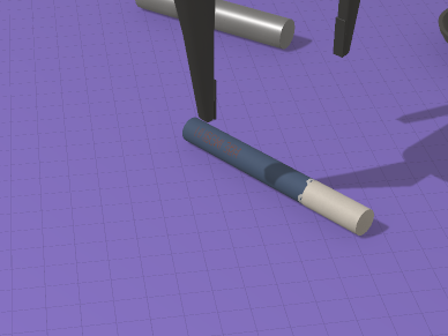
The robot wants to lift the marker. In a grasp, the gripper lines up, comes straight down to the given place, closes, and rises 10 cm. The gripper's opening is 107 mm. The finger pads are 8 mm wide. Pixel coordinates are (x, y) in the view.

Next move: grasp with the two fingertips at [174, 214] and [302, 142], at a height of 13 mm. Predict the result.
A finger catches its edge, and pushes it aside.
